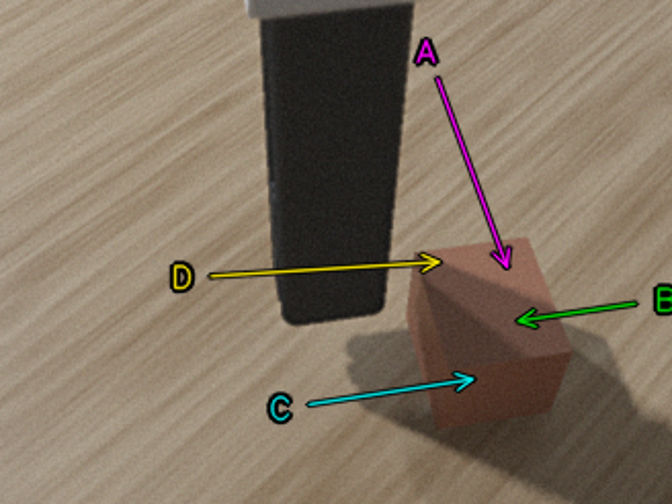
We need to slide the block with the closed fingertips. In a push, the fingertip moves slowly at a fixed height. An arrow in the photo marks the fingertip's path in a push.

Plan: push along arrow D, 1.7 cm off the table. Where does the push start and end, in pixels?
From (210, 276) to (438, 262)

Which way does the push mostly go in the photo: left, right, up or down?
right

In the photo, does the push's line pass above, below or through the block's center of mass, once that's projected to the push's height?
Above it

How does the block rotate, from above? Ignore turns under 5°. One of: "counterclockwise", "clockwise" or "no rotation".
clockwise
